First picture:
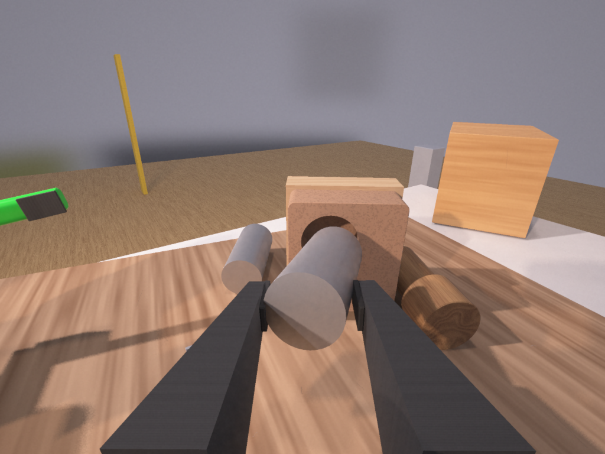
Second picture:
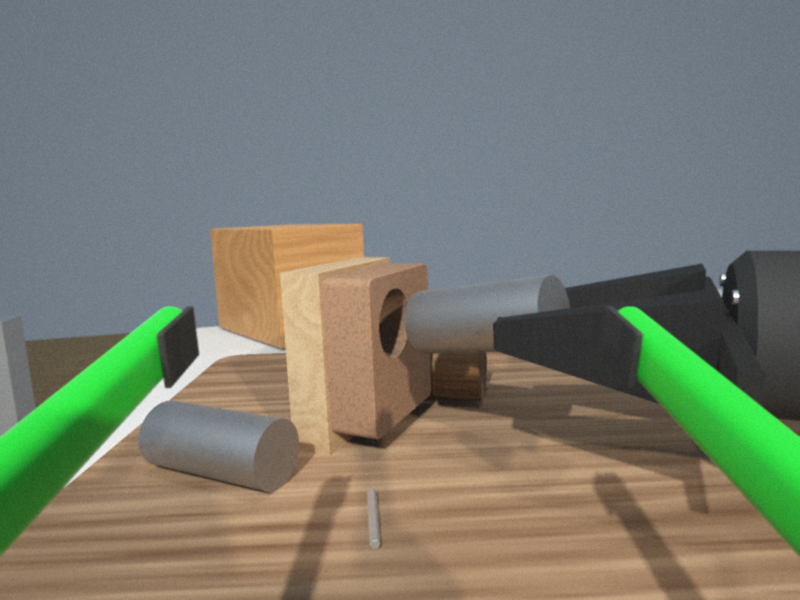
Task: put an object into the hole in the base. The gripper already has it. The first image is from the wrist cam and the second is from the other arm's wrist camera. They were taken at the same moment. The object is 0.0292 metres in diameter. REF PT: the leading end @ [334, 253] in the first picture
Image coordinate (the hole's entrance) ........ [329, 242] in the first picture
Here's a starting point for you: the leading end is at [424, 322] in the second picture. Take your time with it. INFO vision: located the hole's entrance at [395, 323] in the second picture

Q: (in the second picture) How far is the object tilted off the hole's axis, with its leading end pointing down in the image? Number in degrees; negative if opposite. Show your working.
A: Leading end at [424, 322]
30 mm back along its center line: [480, 318]
If it were straight, that would be at [488, 325]
The difference has a component of 7.1 px up in the image
At about 2.31 px/mm, that's 7.1 / 2.31 = 3.1 mm
Its rear end leans asin(3.1 / 30) = 6° that way, so its leading end points down in the image
Answer: +6
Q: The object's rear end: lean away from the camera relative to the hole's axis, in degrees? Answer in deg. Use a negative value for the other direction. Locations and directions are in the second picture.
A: -16
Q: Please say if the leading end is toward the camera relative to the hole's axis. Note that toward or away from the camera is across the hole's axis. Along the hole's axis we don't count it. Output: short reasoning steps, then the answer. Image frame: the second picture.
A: The second picture: leading end at [424, 322], hole at [395, 323]
The first picture: leading end at [334, 253], hole at [329, 242]
Let g be the gap along the axis, d the offset away from the second picture's camera, and s the offset downward in the second picture
s ≈ -1.3 mm
In the second picture it looks 13.8 mm out along the axis: 0.9 g + 0.43 d = 13.8
In the first picture it looks 1.7 mm across the axis (right is positive): 0.92 d - 0.39 s = 1.7
Solving: g = 14.7 mm, d = 1.3 mm
Answer: no
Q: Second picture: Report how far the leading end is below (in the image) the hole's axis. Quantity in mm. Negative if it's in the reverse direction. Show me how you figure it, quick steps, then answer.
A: Leading end at [424, 322], hole at [395, 323]
Gap along the axis ≈ 14.6 mm
Pushed straight in, it lands at [396, 320]
Its miss has a component of 2.7 px up in the image
Scale that way ≈ 2.12 px/mm
Offset = 2.7 / 2.12 = 1.3 mm
Answer: -1.3
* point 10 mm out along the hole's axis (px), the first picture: [330, 250]
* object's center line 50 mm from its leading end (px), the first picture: [312, 294]
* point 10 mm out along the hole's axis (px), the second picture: [414, 324]
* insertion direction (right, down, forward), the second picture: [-0.91, -0.03, 0.42]
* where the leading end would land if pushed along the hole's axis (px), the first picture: [332, 240]
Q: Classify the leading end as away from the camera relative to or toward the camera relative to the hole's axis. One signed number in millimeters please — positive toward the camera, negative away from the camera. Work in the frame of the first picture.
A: +0.6
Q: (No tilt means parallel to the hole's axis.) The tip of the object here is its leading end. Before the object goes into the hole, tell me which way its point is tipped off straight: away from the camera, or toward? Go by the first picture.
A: Away
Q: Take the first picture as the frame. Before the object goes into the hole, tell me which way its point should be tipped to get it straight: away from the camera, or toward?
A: Toward
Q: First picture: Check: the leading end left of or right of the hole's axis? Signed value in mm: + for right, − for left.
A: +1.7
